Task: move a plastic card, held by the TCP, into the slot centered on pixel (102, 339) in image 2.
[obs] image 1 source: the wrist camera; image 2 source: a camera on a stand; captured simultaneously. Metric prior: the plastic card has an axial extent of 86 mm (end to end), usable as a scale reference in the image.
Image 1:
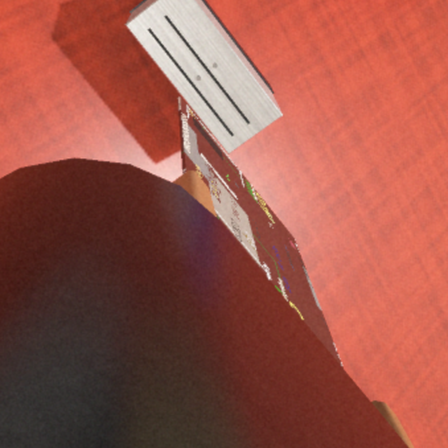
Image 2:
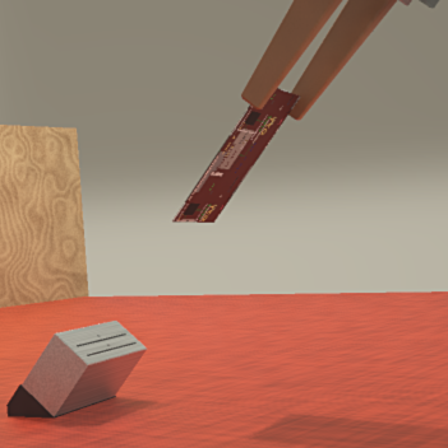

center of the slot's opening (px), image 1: (208, 70)
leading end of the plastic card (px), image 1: (237, 169)
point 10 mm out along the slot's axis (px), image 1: (208, 76)
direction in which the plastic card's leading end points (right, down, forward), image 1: [0.00, -0.30, 0.96]
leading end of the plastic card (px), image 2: (193, 222)
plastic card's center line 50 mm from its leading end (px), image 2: (244, 147)
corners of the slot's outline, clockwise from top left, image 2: (77, 345), (124, 333), (126, 335), (78, 346)
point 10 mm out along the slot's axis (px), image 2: (111, 326)
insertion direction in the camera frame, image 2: [-0.51, 0.77, 0.38]
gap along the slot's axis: 86 mm
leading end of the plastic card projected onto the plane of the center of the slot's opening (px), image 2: (115, 339)
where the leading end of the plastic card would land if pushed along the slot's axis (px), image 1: (222, 97)
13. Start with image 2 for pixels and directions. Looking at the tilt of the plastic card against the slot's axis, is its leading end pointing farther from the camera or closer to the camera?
closer
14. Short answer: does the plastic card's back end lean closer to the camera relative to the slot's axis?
no
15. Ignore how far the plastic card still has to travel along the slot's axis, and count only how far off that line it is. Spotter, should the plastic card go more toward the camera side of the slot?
Yes
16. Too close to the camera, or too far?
Too far.
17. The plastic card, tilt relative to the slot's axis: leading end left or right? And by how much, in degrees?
0°
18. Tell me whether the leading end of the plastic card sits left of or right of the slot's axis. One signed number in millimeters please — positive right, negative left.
6
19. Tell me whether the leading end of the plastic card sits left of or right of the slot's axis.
right
